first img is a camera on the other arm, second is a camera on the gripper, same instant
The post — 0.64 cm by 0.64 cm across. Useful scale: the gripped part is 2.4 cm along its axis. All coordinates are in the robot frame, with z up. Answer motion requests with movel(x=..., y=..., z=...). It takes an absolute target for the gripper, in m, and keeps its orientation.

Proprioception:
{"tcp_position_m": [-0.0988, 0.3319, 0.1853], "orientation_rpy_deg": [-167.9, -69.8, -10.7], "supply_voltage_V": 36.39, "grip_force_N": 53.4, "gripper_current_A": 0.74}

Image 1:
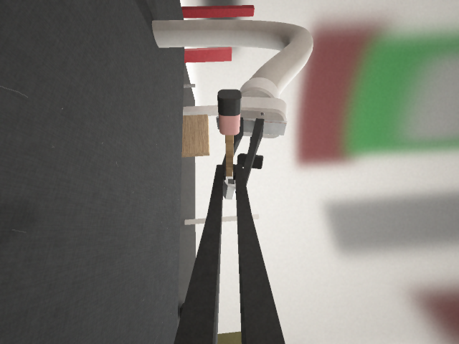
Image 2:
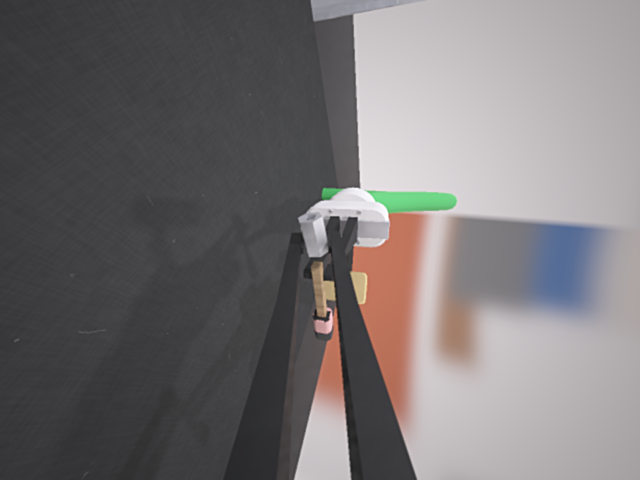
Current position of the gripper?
[-0.0988, 0.3319, 0.1853]

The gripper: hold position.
movel(x=-0.0988, y=0.3319, z=0.1853)
